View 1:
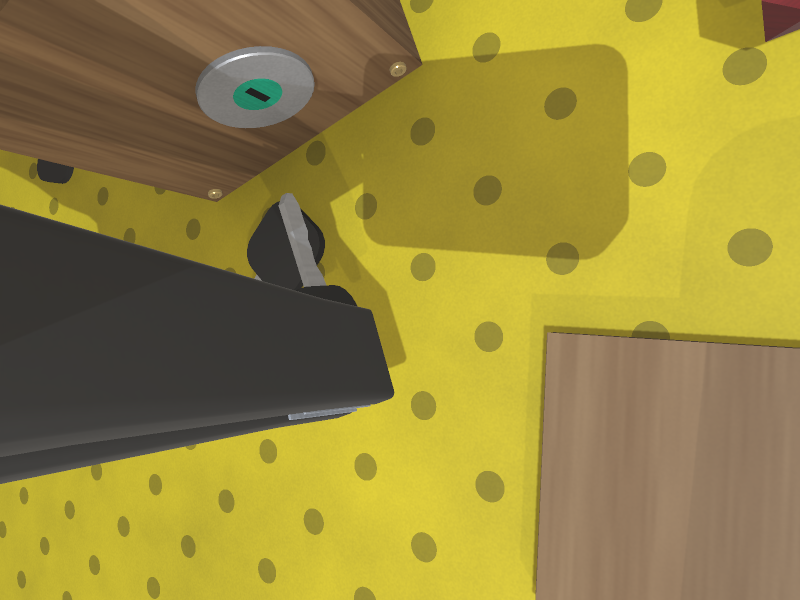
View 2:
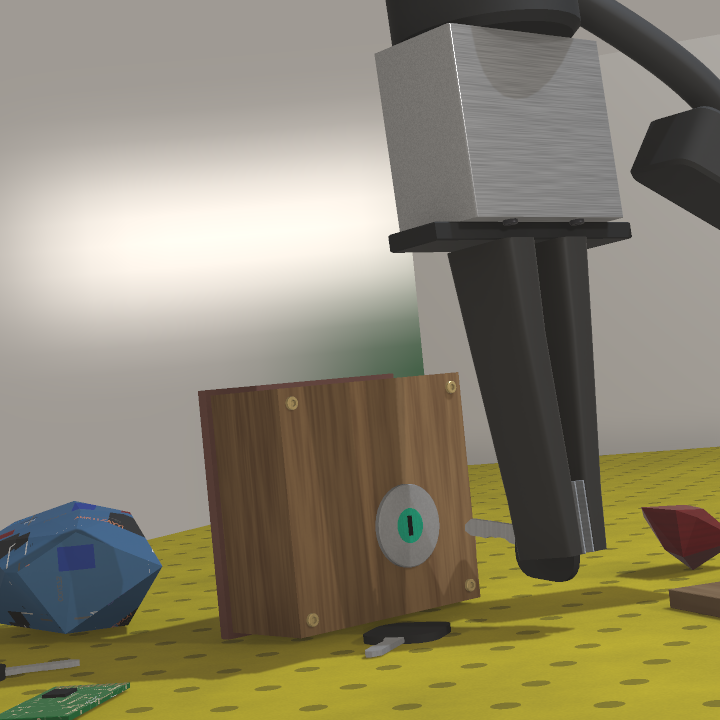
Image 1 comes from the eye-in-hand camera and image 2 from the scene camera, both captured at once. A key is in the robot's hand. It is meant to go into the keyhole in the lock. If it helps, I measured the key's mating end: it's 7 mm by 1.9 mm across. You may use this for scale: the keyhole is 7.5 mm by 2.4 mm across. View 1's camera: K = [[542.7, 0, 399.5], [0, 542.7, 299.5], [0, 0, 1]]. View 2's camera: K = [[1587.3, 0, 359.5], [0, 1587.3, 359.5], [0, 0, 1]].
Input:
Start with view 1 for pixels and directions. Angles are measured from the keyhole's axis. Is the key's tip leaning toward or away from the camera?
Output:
It's leaning toward the camera.
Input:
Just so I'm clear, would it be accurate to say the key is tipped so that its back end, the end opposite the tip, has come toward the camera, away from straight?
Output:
No
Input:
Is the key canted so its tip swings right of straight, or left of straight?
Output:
Left
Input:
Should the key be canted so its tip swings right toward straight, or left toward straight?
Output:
Right
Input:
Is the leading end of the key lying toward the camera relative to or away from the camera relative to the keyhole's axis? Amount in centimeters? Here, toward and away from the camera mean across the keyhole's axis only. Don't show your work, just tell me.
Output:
0.1 cm away
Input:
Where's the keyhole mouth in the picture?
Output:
(258, 94)
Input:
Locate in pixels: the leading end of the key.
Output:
(286, 194)
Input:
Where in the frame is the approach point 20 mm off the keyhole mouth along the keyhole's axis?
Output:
(276, 161)
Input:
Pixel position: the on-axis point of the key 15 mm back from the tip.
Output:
(304, 249)
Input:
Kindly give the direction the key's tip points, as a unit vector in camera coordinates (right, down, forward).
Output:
[-0.31, -0.94, 0.11]
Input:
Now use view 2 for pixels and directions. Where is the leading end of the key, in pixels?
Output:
(466, 527)
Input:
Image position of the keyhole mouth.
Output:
(410, 525)
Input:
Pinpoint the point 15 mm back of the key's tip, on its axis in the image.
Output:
(496, 532)
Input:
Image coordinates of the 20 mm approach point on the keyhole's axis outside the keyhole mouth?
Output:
(448, 525)
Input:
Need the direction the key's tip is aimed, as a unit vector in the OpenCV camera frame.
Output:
[-0.64, -0.02, 0.77]
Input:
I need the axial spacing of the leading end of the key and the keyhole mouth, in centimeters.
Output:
3.0
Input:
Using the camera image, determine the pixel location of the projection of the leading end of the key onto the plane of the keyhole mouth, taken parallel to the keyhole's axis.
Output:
(410, 527)
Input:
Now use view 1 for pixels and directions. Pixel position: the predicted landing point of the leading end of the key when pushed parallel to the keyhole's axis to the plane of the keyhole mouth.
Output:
(259, 95)
